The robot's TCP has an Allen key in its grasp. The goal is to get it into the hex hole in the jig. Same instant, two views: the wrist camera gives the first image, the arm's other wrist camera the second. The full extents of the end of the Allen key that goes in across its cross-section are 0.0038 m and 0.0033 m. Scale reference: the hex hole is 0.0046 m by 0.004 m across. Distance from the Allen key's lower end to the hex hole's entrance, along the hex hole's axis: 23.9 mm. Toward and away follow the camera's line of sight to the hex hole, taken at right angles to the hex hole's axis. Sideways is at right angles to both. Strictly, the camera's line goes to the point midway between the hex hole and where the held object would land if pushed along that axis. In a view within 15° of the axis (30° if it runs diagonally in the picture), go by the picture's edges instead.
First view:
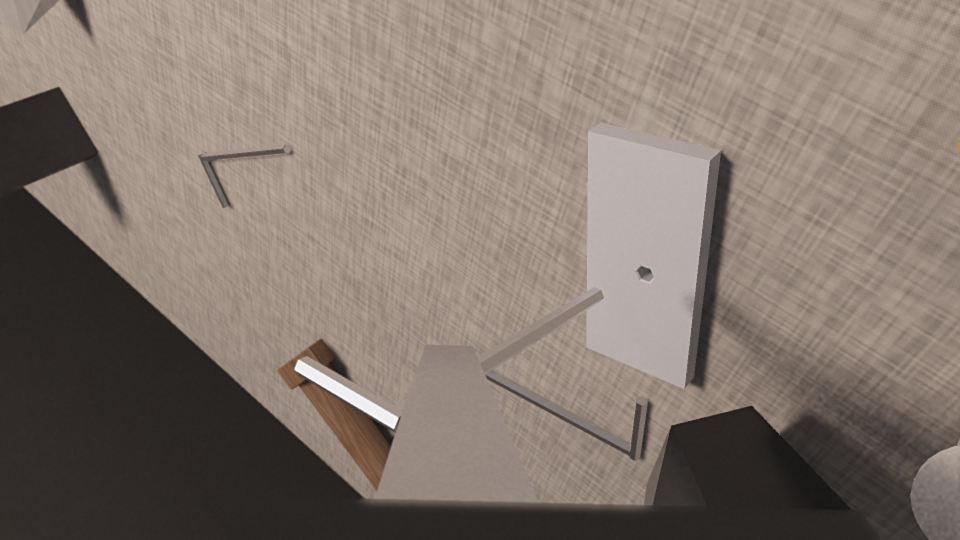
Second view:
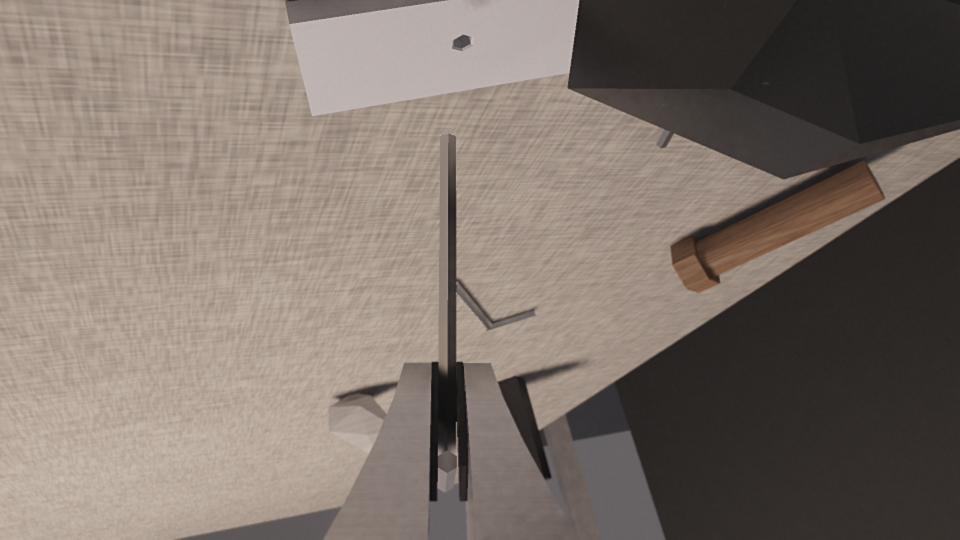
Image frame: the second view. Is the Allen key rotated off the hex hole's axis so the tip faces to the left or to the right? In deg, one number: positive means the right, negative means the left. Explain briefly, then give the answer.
Tip at [448, 137]
50 mm back along its center line: [447, 369]
If it were straight, that would be at [508, 363]
The difference has a component of 60.2 px to the left
At about 5.46 px/mm, that's 60.2 / 5.46 = 11.0 mm
Its tail end leans asin(11.0 / 50) = 13° that way, so its tip points to the right
Answer: 13
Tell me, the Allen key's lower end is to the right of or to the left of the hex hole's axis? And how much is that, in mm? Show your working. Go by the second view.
Tip at [448, 137], hex hole at [462, 42]
Gap along the axis ≈ 23.9 mm
Pushed straight in, it lands at [424, 48]
Its miss has a component of 38.8 px to the left
Scale that way ≈ 4.51 px/mm
Offset = 38.8 / 4.51 = 8.6 mm
Answer: 8.6 mm left
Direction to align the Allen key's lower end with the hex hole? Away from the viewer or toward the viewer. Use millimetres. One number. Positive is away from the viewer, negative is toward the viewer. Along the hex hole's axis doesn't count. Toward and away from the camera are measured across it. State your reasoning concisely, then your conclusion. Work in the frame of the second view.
The second view: tip at [448, 137], hex hole at [462, 42]
The first view: tip at [597, 294], hex hole at [645, 274]
Let g be the gap along the axis, d the offset away from the second view's camera, and s the offset to the right in the second view
s ≈ -8.6 mm
In the second view it looks 17.2 mm out along the axis: 0.78 g + 0.63 d + 0.02 s = 17.2
In the first view it looks -4.5 mm across the axis (right is positive): -0.73 d + 0.69 s = -4.5
Solving: g = 23.9 mm, d = -2.0 mm
Answer: 2.0
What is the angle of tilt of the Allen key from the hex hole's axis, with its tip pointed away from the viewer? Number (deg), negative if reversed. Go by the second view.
3
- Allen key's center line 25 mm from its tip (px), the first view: [535, 332]
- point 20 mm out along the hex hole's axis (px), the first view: [604, 315]
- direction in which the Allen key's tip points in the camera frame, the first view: [0.63, -0.29, 0.72]
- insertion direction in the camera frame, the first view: [0.63, -0.48, 0.61]
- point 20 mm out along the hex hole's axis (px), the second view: [484, 116]
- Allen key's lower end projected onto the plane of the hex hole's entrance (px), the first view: [647, 246]
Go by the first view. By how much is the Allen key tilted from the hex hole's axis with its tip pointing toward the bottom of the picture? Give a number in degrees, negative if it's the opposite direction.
7
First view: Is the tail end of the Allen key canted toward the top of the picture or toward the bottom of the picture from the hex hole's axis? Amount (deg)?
7° up
